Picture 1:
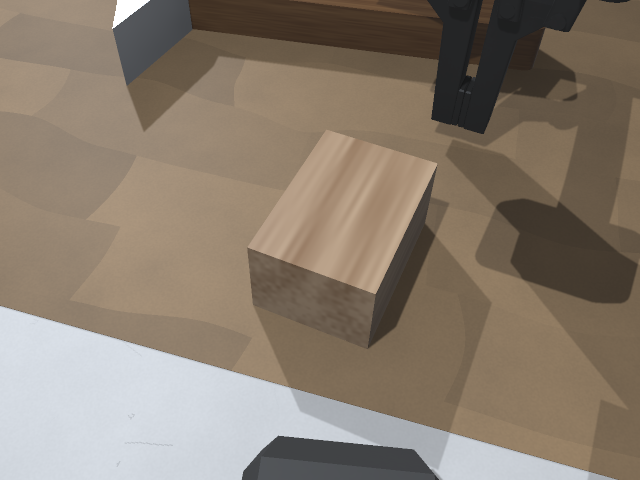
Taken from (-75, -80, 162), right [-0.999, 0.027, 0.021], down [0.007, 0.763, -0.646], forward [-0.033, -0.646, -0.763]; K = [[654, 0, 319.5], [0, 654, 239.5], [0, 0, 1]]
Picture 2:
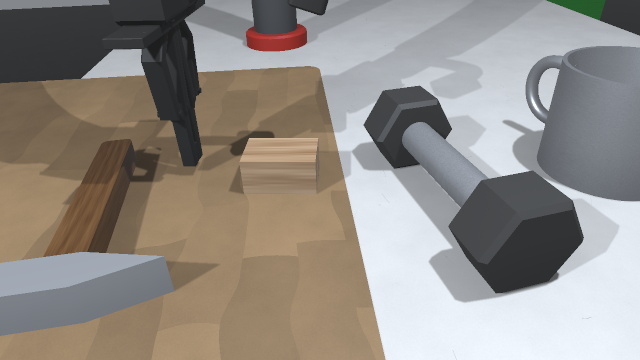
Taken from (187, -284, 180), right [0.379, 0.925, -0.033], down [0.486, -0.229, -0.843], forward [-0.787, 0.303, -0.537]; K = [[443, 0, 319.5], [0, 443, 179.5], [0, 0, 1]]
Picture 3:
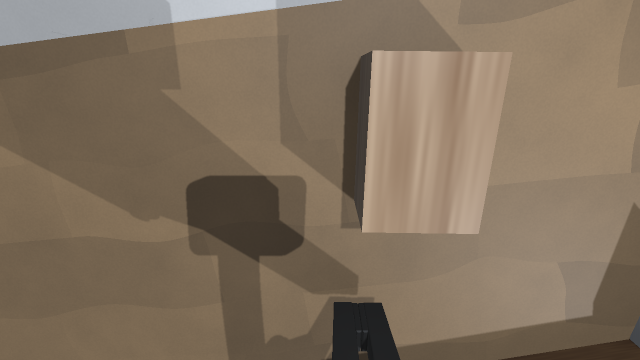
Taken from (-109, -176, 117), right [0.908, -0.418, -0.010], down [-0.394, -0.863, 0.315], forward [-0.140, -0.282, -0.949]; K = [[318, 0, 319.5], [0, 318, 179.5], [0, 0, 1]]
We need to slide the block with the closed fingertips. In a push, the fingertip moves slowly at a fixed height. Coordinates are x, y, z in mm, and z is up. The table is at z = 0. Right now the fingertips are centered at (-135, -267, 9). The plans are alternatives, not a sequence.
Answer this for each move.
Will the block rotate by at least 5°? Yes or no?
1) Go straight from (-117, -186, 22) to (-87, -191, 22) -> Yes
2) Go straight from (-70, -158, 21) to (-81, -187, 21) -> No
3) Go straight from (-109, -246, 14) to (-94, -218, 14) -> No
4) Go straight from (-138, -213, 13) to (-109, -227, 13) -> Yes
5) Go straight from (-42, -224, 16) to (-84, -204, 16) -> Yes
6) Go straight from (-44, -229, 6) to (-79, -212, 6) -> No
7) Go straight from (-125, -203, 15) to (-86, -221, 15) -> Yes
